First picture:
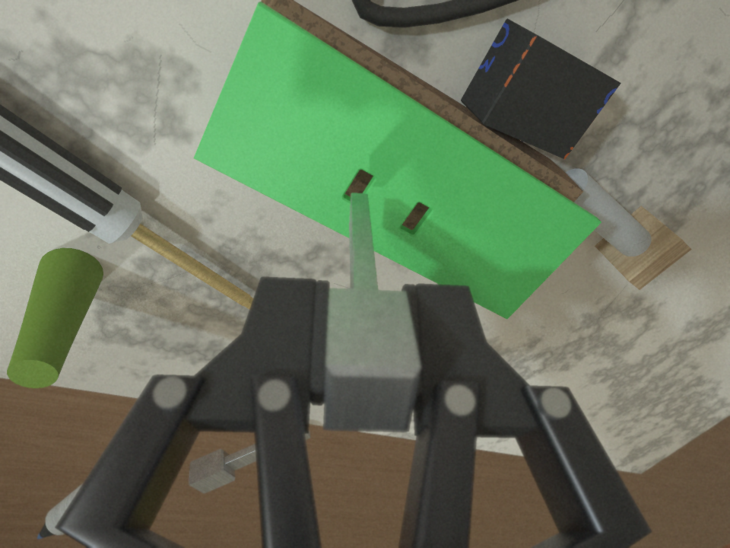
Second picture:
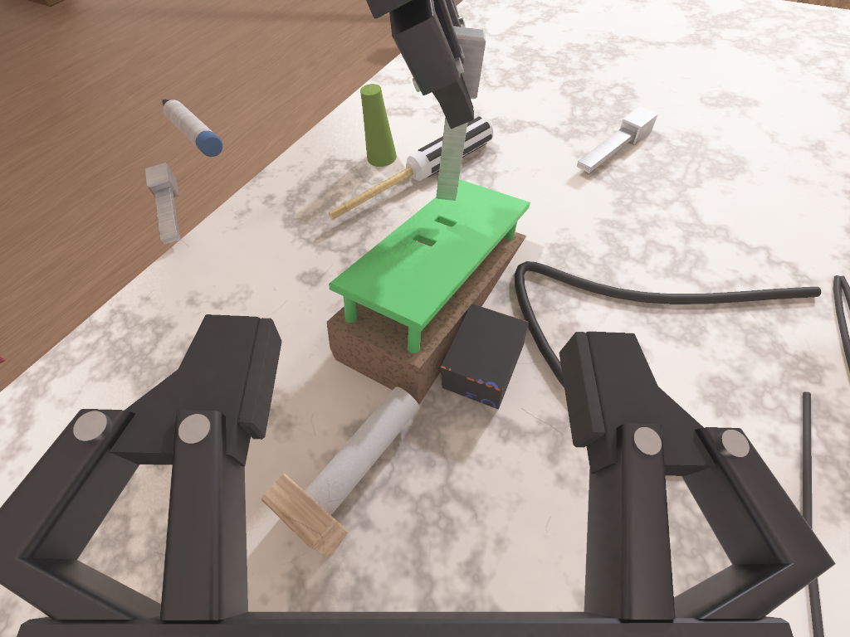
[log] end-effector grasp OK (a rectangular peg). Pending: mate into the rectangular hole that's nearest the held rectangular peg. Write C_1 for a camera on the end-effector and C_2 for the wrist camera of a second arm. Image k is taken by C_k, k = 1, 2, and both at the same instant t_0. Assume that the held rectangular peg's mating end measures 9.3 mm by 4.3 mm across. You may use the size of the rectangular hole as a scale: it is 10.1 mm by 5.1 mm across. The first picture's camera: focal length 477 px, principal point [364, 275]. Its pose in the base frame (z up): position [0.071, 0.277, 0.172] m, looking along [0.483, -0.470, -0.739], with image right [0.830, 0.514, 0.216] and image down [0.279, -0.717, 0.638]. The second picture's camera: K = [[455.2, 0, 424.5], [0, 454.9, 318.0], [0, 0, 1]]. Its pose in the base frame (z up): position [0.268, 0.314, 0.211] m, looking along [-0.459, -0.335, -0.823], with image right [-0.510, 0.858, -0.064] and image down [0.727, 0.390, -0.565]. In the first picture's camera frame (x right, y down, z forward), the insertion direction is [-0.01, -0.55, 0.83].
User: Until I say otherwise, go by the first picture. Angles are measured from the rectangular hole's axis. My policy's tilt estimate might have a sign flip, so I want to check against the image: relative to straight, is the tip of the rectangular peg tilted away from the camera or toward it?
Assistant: The tip is tilted away from the camera.
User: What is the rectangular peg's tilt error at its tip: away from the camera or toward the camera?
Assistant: The tip is off by 2° away from the camera.
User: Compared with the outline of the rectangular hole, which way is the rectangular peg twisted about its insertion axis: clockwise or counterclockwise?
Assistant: It's twisted counterclockwise.
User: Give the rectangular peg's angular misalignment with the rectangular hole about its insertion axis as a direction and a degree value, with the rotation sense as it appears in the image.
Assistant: anticlockwise 27 deg
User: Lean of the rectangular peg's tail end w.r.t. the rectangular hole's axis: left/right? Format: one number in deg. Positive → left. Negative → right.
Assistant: -1
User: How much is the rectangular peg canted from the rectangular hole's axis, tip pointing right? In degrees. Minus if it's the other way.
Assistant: -1
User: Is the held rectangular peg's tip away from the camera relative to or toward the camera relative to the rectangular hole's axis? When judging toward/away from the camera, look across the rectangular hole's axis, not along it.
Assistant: away
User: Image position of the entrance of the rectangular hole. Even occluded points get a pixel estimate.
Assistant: [359, 187]
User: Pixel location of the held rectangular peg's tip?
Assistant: [358, 209]
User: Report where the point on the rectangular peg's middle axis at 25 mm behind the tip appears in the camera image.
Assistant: [361, 257]
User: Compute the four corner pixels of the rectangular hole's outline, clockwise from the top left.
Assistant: [360, 168], [375, 177], [357, 206], [342, 197]
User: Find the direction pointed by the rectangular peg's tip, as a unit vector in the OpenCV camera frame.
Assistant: [-0.04, -0.53, 0.85]
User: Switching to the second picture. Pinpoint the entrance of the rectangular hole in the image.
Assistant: [445, 221]
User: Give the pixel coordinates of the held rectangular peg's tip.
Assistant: [446, 197]
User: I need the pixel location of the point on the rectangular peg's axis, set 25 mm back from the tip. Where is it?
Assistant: [452, 145]
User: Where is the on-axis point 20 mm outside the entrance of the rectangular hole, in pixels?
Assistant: [449, 182]
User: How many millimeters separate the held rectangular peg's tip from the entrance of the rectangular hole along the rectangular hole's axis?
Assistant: 12 mm
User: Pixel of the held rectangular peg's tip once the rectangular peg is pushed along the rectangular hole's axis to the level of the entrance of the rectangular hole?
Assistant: [443, 220]
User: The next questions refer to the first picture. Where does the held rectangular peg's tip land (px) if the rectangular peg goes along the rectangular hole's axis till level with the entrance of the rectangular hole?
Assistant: [358, 190]
